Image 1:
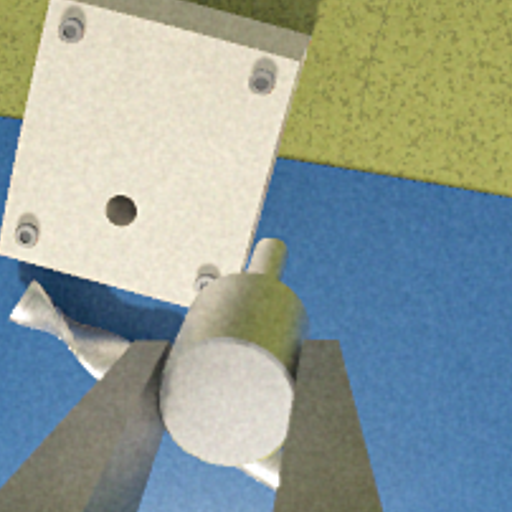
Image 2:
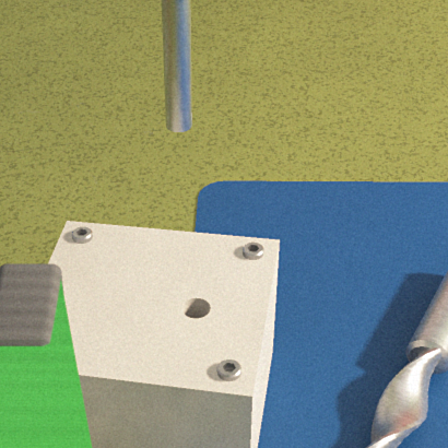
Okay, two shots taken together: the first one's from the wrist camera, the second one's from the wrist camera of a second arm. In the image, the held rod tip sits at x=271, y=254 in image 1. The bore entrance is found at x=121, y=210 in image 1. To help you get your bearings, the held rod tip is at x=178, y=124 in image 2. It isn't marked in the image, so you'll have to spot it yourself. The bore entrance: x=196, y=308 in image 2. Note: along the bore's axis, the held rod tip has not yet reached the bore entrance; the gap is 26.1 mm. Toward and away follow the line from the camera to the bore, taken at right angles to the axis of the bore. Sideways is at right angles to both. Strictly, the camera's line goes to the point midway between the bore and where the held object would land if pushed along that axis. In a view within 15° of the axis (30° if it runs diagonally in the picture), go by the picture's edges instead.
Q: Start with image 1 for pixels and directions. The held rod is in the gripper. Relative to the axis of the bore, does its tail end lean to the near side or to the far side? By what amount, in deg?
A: 1° to the far side
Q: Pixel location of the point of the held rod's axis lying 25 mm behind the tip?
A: x=254, y=309
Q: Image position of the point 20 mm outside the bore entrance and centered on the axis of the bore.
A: x=96, y=242
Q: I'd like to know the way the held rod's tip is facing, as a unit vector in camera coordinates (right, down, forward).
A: [0.01, -0.40, 0.91]
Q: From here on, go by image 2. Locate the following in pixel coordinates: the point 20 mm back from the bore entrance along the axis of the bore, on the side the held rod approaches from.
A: x=193, y=237
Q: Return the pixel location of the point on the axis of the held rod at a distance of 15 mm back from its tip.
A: x=177, y=62
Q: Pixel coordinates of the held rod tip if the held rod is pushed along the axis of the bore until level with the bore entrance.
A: x=183, y=218
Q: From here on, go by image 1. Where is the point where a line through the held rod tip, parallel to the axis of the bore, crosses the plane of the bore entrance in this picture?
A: x=283, y=211
